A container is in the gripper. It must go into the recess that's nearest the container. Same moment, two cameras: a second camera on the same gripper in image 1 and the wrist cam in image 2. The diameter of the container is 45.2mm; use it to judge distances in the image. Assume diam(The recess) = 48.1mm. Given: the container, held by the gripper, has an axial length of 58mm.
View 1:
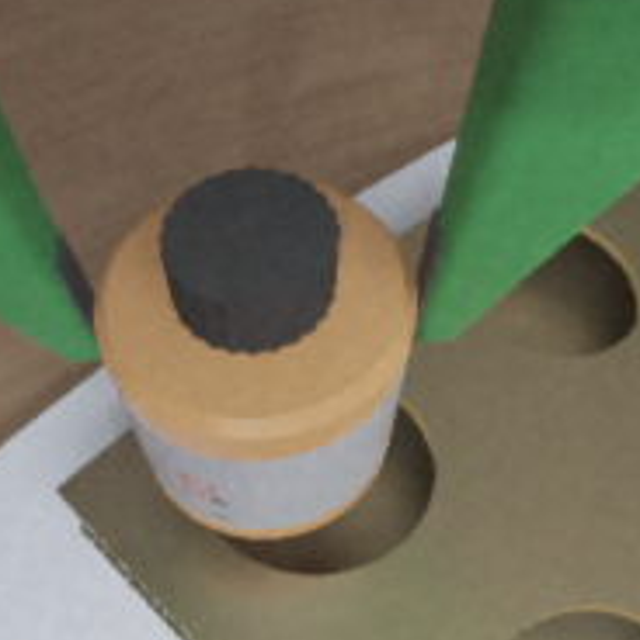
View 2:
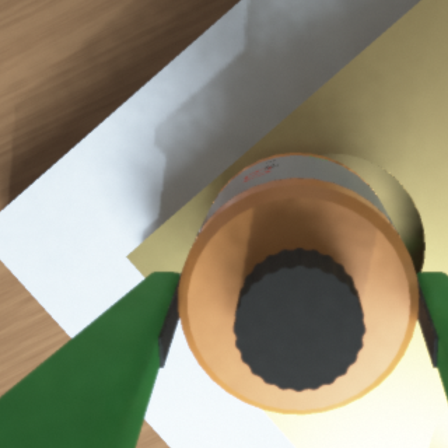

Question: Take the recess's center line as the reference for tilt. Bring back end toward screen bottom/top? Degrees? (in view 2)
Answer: Toward screen top, 7°

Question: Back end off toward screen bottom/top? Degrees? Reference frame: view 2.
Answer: Toward screen bottom, 7°

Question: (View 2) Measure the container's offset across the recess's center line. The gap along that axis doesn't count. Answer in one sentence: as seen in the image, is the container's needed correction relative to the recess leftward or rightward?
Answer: Its needed correction is rightward.

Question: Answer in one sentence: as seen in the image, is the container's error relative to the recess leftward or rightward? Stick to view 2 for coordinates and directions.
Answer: Its error is leftward.

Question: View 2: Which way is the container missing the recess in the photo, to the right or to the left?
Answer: It's missing it to the left.

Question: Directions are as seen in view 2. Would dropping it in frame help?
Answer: Yes
